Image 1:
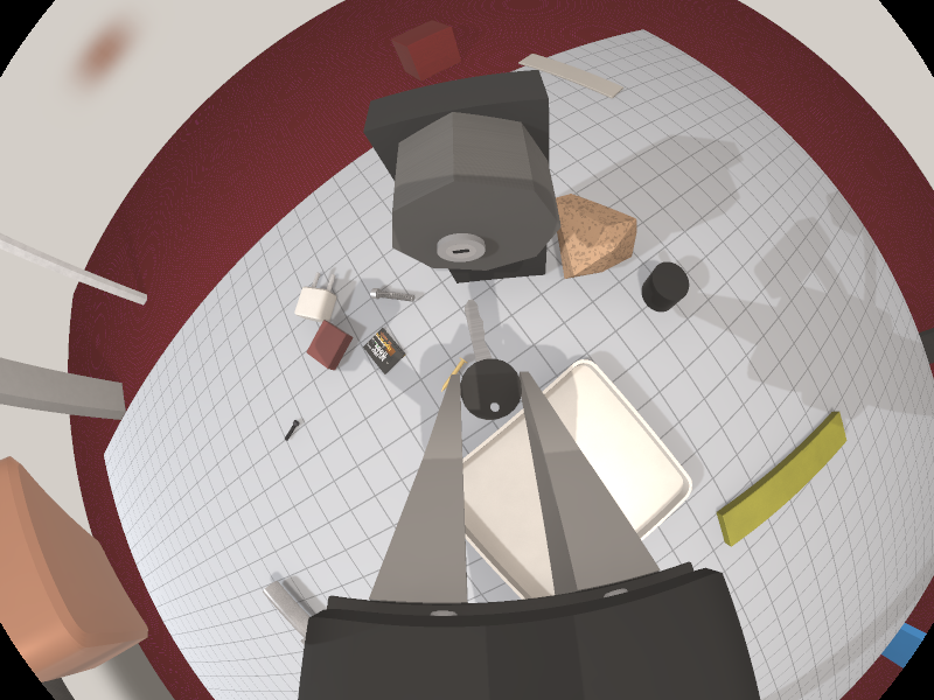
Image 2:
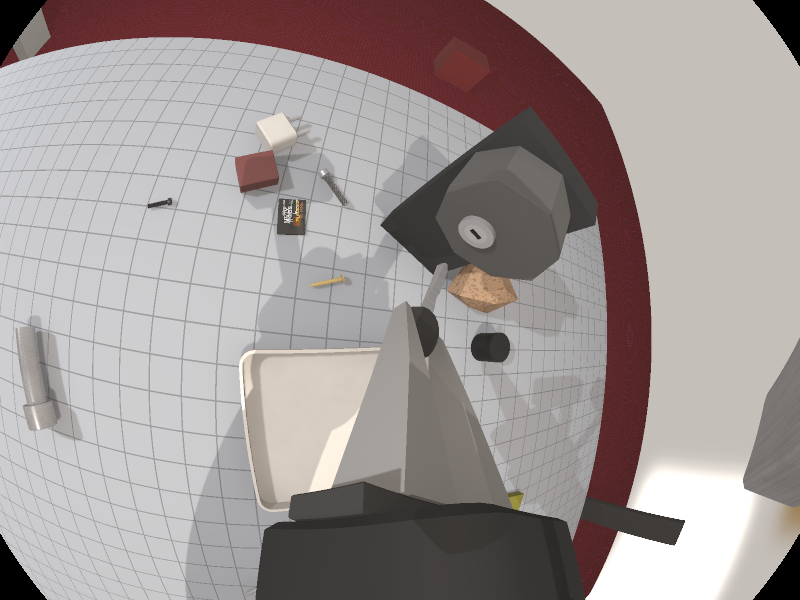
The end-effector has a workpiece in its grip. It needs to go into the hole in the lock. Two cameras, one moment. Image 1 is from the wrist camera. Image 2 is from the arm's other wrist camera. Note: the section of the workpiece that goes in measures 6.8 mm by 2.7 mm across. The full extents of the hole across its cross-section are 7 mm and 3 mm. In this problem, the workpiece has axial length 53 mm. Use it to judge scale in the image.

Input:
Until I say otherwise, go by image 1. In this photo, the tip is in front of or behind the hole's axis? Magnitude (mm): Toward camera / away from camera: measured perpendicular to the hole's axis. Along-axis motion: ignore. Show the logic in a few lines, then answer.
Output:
Image 1: tip at [470, 300], hole at [461, 251]
Image 2: tip at [444, 264], hole at [475, 234]
Let g be the gap along the axis, d the offset away from image 1's camera, and s the offset to the right in image 1
s ≈ 3.2 mm
In image 1 it looks 22.2 mm out along the axis: 0.88 g + 0.47 d - 0.01 s = 22.2
In image 2 it looks -6.2 mm across the axis (right is positive): -0.58 d + 0.81 s = -6.2
Solving: g = 17.2 mm, d = 15.2 mm
Final answer: 15.2 mm behind
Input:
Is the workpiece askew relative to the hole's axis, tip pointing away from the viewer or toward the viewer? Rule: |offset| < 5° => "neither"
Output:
neither
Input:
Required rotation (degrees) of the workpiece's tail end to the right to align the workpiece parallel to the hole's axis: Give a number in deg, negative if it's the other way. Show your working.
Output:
Tip at [470, 300]
50 mm back along its center line: [495, 411]
If it were straight, that would be at [475, 414]
The difference has a component of 20.6 px to the right
At about 2.41 px/mm, that's 20.6 / 2.41 = 8.5 mm
Its tail end leans asin(8.5 / 50) = 10° that way, so its tip points to the left
Final answer: -10
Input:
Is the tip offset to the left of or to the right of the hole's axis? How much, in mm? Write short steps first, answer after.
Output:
Tip at [470, 300], hole at [461, 251]
Gap along the axis ≈ 17.2 mm
Pushed straight in, it lands at [469, 266]
Its miss has a component of 7.3 px to the right
Scale that way ≈ 2.26 px/mm
Offset = 7.3 / 2.26 = 3.2 mm
Final answer: 3.2 mm right
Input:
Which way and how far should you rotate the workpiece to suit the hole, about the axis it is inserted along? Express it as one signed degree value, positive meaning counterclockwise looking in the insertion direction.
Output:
+12°
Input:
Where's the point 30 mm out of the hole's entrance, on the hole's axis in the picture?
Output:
[463, 318]
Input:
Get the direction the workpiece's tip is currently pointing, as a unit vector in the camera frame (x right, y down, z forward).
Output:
[-0.21, -0.95, 0.25]
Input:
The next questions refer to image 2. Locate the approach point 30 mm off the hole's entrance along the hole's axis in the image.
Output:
[450, 276]
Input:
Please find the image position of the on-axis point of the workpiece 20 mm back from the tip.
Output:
[432, 296]
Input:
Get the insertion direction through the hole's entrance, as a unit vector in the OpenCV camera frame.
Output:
[0.52, -0.77, 0.37]
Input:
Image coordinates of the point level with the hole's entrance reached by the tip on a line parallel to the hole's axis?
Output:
[458, 242]
